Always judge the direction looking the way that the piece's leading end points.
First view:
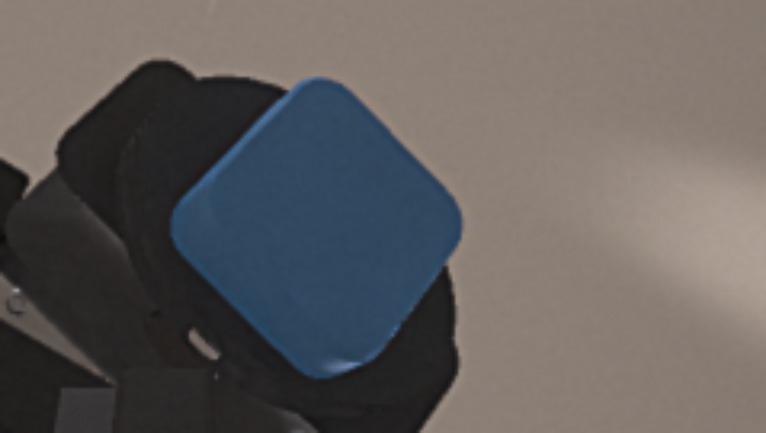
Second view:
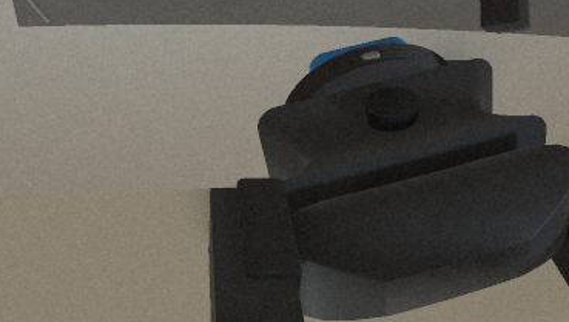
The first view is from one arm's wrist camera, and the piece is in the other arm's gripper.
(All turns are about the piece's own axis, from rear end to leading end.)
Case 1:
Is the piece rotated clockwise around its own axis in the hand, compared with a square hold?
No
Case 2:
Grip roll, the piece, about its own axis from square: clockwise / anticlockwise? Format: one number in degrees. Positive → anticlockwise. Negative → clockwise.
15.4
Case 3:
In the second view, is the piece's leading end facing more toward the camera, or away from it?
Away
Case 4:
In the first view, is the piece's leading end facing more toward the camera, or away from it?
Toward
